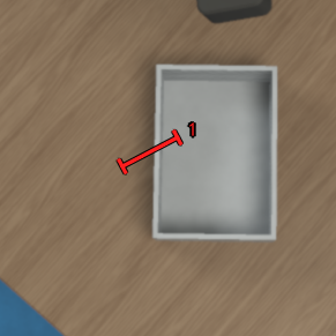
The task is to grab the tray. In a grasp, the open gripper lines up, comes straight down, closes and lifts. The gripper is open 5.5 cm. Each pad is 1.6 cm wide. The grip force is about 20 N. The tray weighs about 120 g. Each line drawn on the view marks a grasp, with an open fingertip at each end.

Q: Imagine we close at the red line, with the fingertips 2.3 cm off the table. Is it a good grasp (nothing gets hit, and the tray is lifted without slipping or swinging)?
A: Yes.
